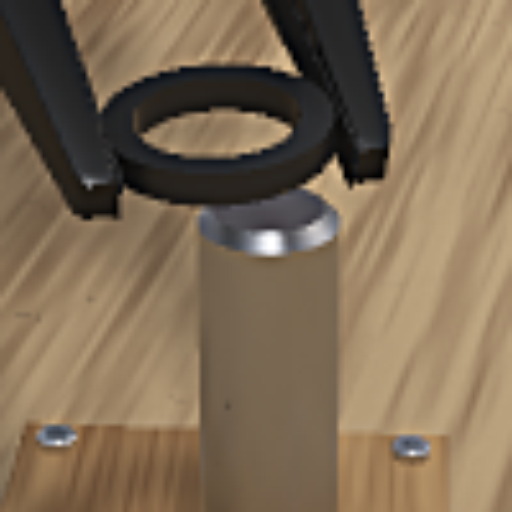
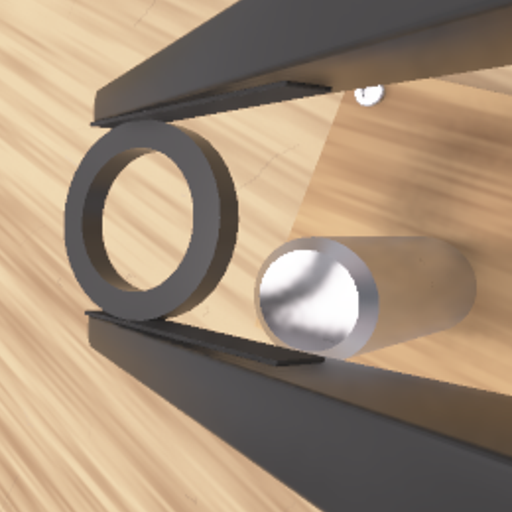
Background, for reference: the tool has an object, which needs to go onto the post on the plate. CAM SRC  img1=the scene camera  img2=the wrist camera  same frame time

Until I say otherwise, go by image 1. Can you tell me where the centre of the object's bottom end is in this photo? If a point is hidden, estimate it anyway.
[218, 149]

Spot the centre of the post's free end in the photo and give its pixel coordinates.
[268, 207]

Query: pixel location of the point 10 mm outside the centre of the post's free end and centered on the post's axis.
[268, 137]

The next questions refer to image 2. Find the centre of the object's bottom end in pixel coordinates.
[153, 221]

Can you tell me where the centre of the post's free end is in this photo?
[306, 300]

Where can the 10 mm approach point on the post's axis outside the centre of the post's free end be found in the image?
[273, 305]

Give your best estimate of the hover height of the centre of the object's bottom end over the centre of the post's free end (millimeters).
17

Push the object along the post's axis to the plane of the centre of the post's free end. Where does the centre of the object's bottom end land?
[214, 222]

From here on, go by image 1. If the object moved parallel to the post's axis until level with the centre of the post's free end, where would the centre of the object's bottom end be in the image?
[219, 271]

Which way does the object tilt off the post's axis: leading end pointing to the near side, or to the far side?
far side

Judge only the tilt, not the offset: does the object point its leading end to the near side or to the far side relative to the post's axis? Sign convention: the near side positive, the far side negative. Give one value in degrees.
-4

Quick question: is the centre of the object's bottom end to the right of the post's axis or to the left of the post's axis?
left

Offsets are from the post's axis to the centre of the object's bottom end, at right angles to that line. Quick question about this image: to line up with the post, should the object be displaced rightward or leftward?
It should be displaced rightward.

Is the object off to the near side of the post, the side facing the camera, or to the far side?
near

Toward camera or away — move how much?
18 mm away from the camera.

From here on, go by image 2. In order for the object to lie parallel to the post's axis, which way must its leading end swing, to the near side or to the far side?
far side

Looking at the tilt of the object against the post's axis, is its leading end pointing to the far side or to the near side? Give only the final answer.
near side
